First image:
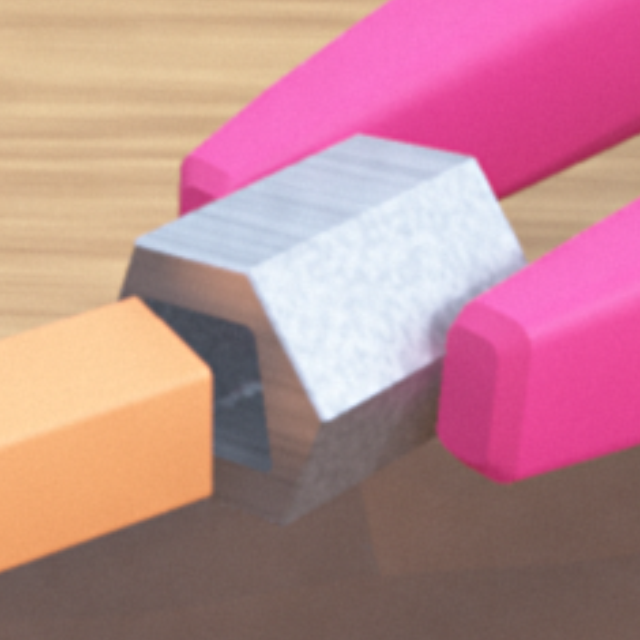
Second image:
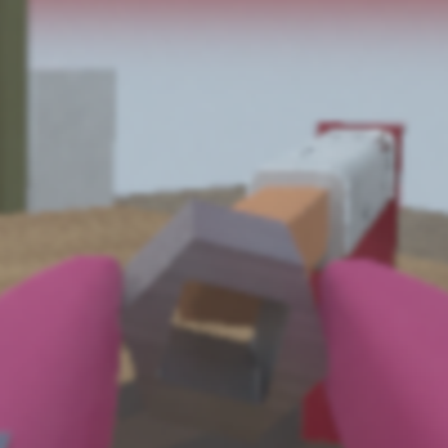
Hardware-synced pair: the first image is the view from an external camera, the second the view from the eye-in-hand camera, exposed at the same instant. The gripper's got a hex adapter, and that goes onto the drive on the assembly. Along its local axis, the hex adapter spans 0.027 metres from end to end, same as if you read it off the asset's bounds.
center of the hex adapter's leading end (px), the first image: (207, 384)
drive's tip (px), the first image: (171, 396)
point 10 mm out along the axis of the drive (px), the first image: (276, 359)
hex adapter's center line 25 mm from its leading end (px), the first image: (410, 276)
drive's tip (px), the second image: (221, 282)
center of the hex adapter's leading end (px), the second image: (216, 287)
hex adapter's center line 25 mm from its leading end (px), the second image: (223, 337)
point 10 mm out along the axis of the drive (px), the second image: (205, 295)
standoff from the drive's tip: 3.4 mm
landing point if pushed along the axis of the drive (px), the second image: (221, 283)
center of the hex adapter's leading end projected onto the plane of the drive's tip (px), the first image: (170, 396)
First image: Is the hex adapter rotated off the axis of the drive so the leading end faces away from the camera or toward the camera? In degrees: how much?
toward, 13°
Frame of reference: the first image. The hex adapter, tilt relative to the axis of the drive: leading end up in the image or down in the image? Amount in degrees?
down, 7°
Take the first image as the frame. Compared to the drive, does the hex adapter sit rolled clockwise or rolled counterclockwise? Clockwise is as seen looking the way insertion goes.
clockwise
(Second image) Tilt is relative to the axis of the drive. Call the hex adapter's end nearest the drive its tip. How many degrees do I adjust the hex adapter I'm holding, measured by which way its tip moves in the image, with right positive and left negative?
14°
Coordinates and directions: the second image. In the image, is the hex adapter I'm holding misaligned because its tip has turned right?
No
